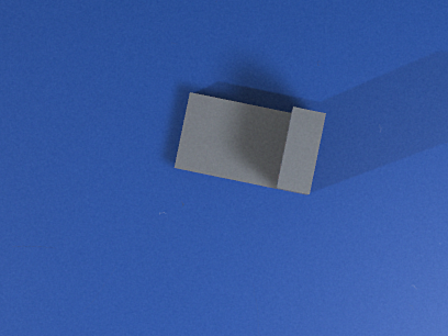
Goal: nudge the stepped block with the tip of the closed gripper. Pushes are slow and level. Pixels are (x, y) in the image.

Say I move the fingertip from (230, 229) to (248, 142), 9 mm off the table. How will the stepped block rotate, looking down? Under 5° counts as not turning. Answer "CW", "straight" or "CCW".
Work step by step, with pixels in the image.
In the image, it goes mostly up.
The center of mass is at (271, 147).
The push's line passes left of the center of mass.
Pushing up, left of the center of mass, turns it clockwise.
Answer: CW
